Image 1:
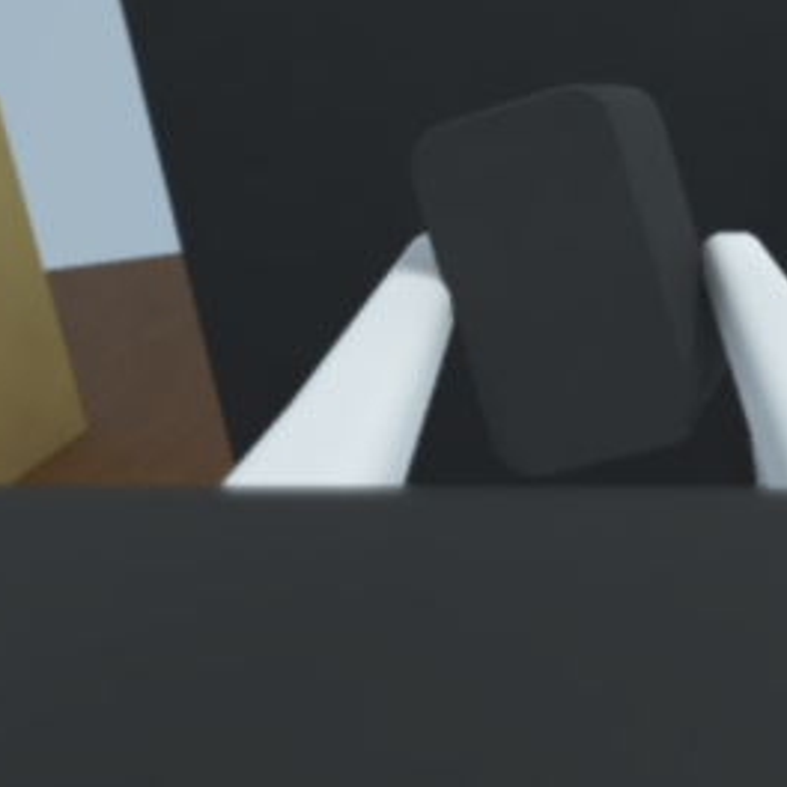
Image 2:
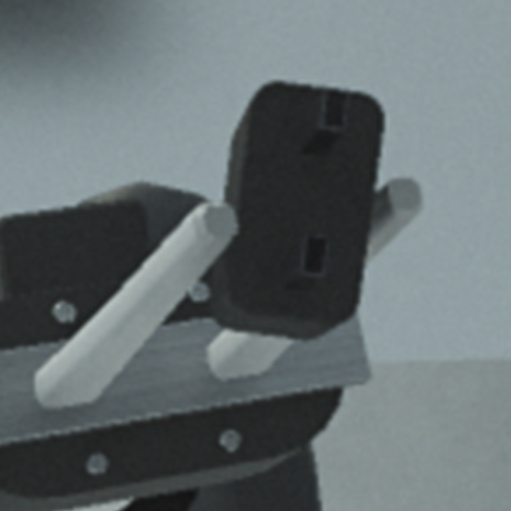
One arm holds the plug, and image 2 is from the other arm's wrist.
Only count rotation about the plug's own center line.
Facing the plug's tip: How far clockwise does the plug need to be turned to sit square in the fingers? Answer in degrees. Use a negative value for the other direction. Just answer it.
-17
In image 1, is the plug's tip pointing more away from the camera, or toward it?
away
